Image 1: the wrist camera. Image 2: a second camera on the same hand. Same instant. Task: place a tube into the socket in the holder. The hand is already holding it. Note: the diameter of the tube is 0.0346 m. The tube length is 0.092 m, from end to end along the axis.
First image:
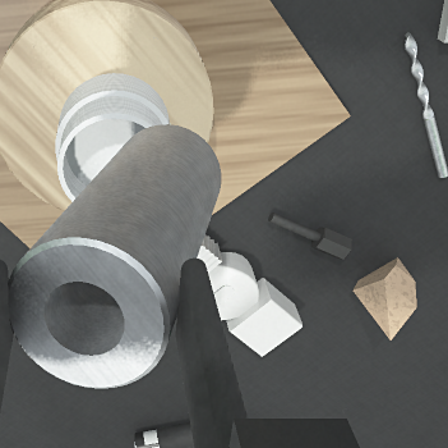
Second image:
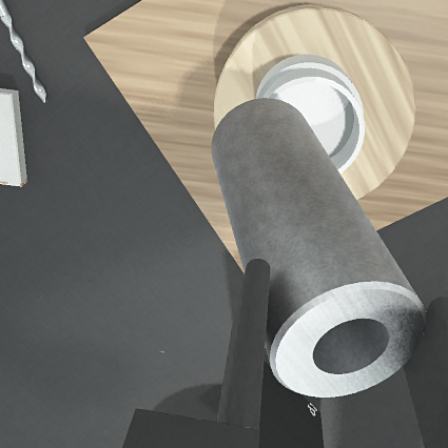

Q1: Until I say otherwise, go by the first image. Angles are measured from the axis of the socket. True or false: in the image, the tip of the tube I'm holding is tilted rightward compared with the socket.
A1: True
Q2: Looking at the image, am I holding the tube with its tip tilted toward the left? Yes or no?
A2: No
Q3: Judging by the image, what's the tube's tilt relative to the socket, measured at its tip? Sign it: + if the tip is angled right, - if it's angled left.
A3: 14°
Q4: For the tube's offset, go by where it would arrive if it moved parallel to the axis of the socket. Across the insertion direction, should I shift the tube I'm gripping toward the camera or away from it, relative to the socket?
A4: I should shift it away from the camera.
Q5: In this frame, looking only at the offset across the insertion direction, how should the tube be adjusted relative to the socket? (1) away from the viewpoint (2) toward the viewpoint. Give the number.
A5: 1
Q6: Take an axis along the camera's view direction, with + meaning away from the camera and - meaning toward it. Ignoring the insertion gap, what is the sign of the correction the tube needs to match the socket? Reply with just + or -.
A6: +
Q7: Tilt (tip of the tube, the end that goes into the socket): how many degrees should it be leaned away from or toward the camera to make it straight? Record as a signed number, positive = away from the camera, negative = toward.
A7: -8°
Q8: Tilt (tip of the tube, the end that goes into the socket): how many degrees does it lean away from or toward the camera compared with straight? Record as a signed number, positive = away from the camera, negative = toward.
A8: 8°
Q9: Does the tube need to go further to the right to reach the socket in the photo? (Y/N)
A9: N
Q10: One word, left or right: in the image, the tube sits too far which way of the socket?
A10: right
